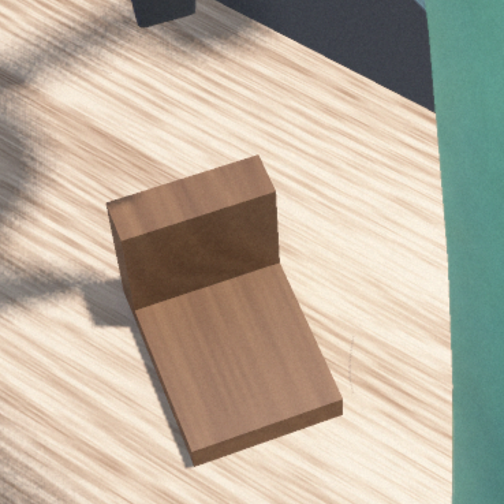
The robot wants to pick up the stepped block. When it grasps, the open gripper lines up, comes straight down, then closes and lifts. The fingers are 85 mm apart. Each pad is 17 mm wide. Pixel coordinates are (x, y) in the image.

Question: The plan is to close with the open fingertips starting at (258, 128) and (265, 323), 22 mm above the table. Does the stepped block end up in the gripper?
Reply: Yes
